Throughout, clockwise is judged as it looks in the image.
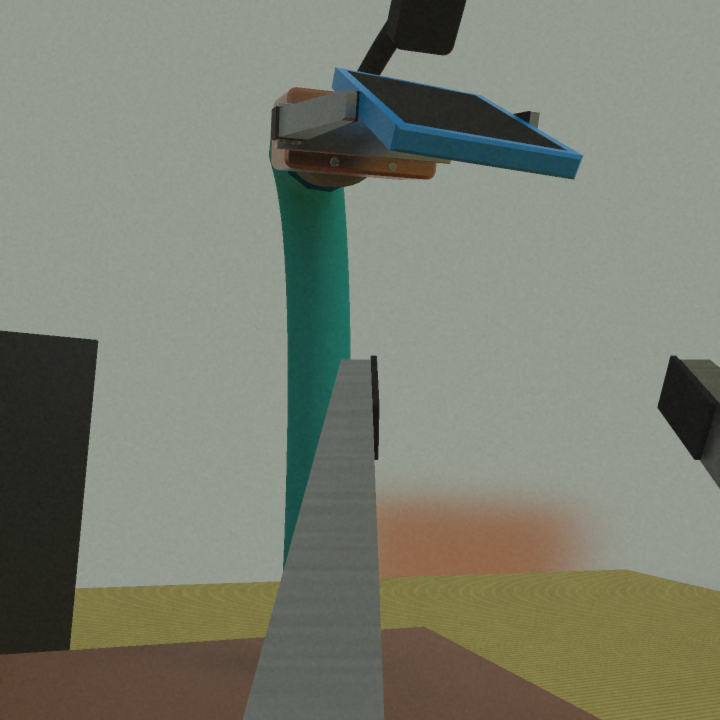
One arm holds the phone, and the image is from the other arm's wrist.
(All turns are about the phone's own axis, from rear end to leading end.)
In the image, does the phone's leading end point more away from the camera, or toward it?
Toward
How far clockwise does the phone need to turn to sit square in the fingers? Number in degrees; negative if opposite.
-3
